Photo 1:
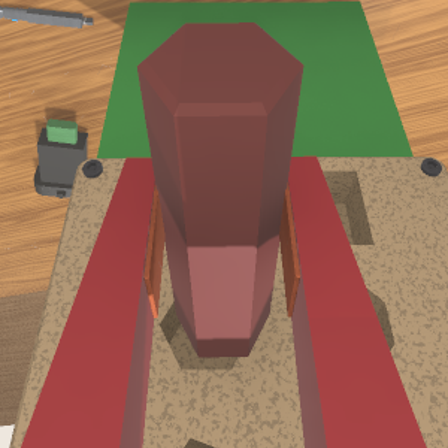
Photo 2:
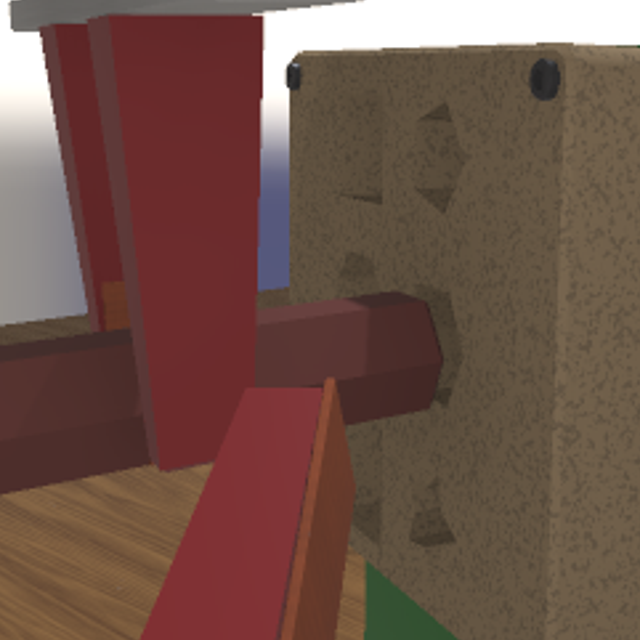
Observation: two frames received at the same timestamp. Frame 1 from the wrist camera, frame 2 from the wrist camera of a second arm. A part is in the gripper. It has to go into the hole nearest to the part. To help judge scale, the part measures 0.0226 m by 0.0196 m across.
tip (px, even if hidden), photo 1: (223, 316)
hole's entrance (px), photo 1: (207, 324)
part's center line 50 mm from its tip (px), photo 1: (221, 190)
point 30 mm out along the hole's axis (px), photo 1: (203, 270)
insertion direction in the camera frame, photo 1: [0.00, 0.69, 0.73]
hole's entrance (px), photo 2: (432, 343)
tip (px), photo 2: (418, 348)
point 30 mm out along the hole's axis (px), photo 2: (268, 358)
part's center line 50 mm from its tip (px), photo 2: (132, 396)
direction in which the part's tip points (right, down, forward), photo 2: [0.84, -0.11, 0.53]
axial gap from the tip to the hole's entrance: 1 mm
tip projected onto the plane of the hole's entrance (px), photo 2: (422, 347)
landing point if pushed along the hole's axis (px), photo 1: (223, 317)
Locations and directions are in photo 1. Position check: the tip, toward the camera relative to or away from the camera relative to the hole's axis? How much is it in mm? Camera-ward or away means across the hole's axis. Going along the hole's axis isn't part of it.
away, 1 mm
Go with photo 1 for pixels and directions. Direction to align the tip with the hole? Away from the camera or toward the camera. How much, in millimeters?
toward, 1 mm
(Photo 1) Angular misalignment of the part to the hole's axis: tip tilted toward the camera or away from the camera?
toward
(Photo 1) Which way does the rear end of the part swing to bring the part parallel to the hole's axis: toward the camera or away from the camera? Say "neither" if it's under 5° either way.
neither
